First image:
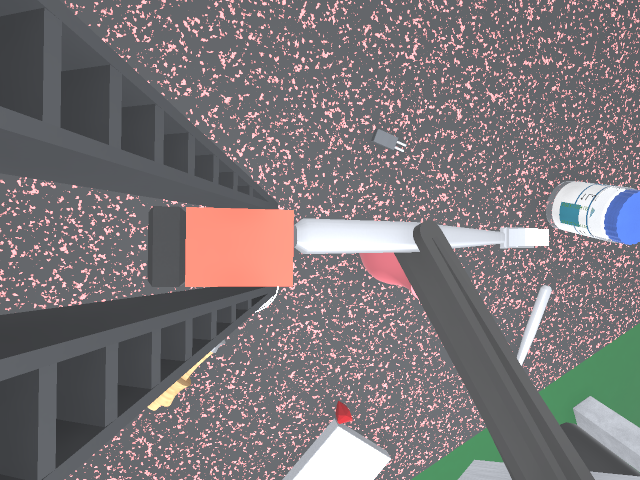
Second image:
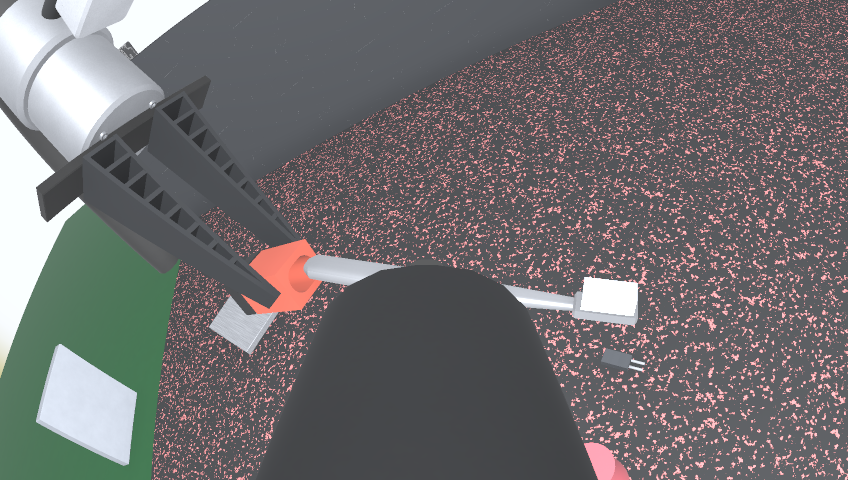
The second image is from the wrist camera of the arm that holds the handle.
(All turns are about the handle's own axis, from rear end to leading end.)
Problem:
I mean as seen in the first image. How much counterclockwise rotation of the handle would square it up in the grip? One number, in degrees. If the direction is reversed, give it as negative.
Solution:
+20

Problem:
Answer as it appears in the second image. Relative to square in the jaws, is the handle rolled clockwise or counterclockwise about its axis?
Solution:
Counterclockwise
